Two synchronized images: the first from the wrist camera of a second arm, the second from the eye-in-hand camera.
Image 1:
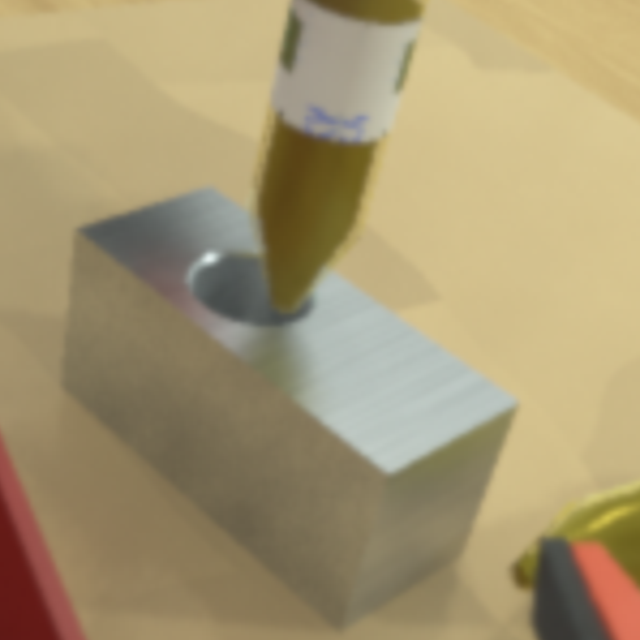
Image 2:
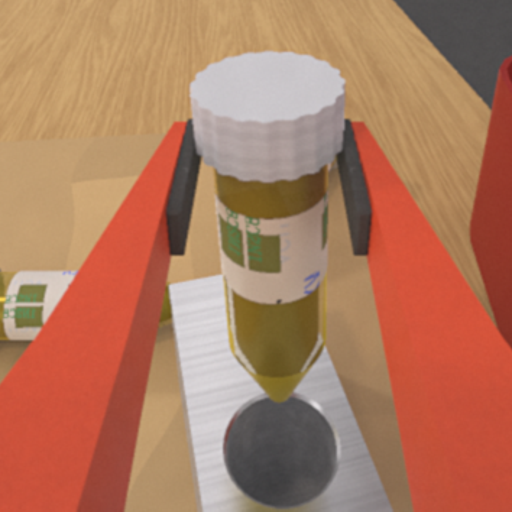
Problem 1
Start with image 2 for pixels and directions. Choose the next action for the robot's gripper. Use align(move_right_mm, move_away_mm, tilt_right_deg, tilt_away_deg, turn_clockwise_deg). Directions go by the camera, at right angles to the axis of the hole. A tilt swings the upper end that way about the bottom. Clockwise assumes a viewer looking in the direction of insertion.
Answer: align(0.7, -10.7, 2, 0, 0)
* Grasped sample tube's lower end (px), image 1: [283, 304]
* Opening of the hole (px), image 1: [253, 287]
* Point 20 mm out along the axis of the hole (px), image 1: [270, 200]
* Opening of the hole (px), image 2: [281, 444]
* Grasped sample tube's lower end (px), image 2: [279, 391]
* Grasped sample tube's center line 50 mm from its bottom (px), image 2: [272, 227]
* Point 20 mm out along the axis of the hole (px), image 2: [282, 385]
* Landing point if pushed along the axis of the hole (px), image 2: [279, 400]
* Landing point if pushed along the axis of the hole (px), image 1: [280, 317]
